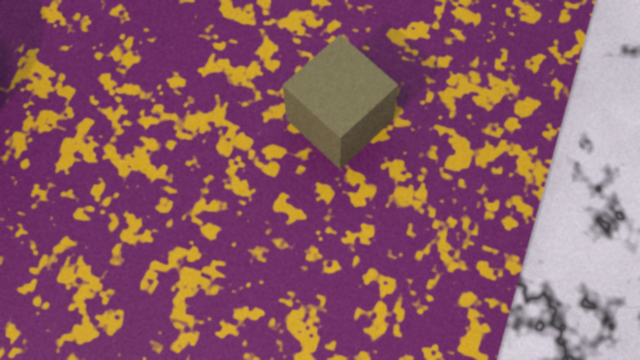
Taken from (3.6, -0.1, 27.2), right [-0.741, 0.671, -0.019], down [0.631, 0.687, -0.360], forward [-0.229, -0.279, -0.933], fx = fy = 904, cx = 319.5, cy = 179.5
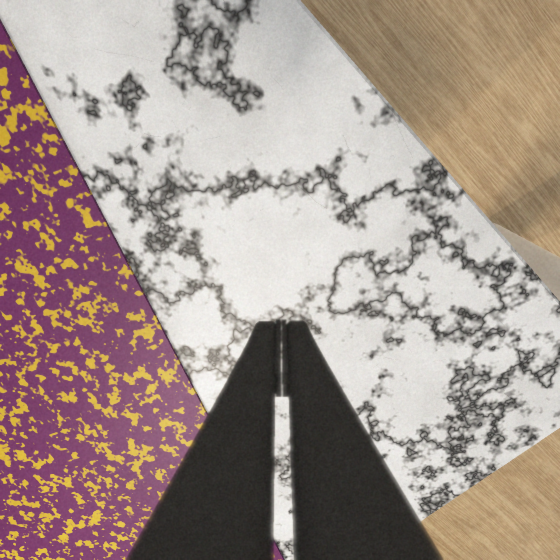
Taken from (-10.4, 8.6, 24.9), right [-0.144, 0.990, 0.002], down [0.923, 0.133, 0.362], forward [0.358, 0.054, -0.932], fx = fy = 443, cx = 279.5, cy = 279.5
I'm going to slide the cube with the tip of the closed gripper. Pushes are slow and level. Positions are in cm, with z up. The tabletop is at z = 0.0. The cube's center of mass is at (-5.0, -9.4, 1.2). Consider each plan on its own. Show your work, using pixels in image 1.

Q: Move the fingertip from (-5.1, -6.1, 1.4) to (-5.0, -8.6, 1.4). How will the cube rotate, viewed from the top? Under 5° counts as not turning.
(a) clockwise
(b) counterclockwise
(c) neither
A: Center of mass: (340, 103)
Path: (416, 170) to (358, 117)
The line of the push goes through the center of mass.
That leaves almost no lever to turn it.
Answer: c

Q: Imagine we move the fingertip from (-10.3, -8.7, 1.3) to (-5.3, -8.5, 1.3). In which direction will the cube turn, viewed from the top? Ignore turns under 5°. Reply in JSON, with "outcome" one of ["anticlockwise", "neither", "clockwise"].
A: Center of mass: (340, 103)
Path: (472, 17) to (365, 115)
Looking along the push, its line passes 0.9 cm left of the center of mass.
Pushing on the left turns it clockwise.
Answer: {"outcome": "clockwise"}
